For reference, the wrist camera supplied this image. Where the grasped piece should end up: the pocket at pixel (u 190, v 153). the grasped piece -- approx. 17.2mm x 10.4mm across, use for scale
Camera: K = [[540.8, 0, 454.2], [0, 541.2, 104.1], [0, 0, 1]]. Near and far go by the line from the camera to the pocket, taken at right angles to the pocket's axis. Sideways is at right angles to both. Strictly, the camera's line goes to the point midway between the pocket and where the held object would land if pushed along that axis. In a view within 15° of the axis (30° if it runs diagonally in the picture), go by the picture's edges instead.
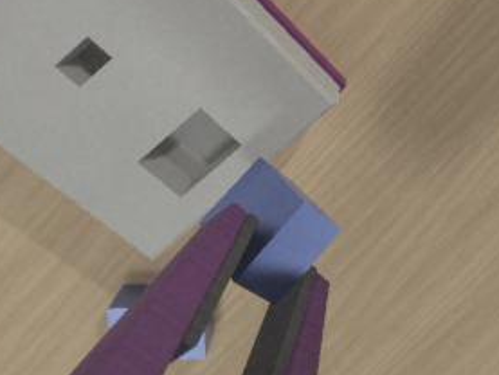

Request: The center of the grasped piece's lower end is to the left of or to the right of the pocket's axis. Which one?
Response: right
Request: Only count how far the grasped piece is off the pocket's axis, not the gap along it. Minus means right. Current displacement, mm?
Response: -15.2 mm
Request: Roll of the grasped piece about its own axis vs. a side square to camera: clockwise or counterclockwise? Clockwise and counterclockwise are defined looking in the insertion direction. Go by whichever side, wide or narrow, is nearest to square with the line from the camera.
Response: counterclockwise
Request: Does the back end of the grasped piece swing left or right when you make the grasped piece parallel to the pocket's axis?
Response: left
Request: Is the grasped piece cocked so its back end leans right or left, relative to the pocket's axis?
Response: right
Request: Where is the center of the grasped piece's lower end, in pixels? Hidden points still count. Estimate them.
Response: (248, 201)
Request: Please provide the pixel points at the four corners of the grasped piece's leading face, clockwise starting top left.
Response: (260, 156), (293, 182), (237, 245), (198, 222)
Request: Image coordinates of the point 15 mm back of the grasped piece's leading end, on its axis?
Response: (273, 233)
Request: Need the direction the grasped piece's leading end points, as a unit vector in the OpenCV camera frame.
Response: [-0.60, -0.27, 0.75]
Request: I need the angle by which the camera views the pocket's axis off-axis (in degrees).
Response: 27
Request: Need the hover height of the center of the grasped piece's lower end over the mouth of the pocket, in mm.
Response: 13.0
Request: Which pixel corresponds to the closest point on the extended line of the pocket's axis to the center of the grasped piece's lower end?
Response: (172, 179)
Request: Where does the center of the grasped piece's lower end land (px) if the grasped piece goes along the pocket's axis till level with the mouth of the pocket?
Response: (258, 175)
